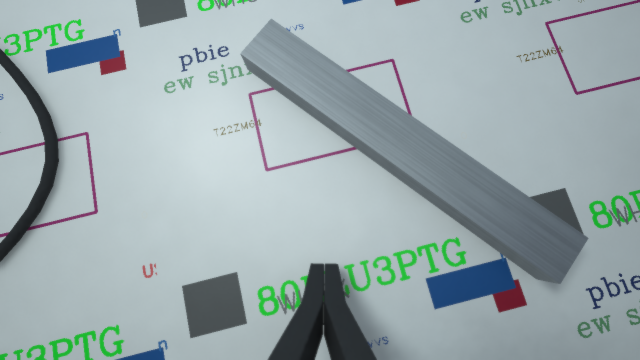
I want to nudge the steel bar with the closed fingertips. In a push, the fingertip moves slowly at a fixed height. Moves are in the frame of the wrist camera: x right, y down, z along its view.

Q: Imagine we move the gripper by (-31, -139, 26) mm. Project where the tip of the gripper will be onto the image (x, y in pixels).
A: (267, 14)

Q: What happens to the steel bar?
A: It slides, and turns clockwise by about 15° (seen from above).

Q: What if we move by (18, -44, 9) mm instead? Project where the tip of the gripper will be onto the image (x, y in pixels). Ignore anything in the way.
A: (359, 186)
